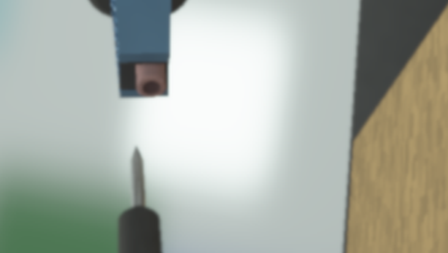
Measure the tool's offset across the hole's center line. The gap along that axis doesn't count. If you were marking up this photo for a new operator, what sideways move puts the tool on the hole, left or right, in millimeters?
Right, 4.1 mm
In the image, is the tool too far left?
Yes
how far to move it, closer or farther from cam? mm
farther, 3.5 mm
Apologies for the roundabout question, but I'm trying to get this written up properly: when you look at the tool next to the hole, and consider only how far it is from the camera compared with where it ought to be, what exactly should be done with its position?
Move it farther from the camera
